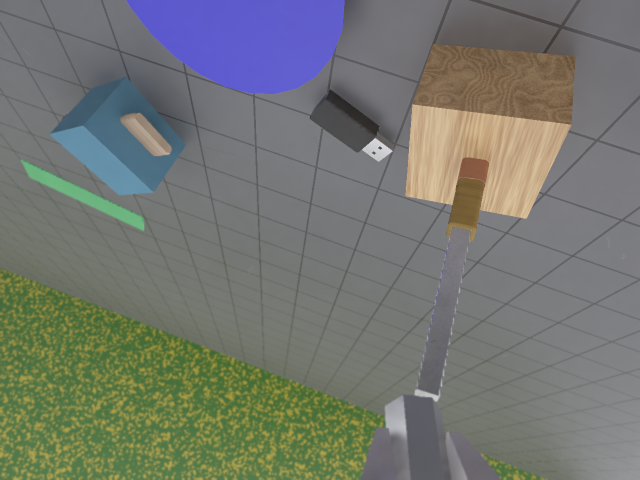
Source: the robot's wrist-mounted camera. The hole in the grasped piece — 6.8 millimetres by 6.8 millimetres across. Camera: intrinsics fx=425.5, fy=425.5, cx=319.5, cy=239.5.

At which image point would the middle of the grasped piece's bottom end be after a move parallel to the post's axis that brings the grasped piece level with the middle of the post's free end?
(416, 390)

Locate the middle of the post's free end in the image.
(426, 395)

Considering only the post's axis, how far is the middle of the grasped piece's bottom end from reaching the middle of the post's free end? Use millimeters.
4.7 mm

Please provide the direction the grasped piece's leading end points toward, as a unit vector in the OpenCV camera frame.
[0.07, -0.66, 0.75]

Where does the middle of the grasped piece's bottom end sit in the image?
(412, 407)

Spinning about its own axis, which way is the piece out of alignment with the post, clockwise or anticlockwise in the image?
It's out anticlockwise.

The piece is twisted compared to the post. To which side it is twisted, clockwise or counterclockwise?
Counterclockwise

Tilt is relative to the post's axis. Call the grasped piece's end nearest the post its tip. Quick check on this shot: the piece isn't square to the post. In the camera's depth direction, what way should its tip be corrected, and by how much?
Toward the camera, 15.9°

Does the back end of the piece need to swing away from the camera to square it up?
Yes

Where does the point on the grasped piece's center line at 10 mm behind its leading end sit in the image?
(416, 444)

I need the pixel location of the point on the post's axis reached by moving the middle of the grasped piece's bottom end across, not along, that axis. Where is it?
(423, 412)

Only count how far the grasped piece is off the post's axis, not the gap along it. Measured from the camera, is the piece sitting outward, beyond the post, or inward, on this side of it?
Inward

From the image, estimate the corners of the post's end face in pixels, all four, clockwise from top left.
(416, 389), (439, 396), (436, 401), (414, 394)

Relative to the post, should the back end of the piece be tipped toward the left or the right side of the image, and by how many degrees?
Toward the left side, 17.0 degrees
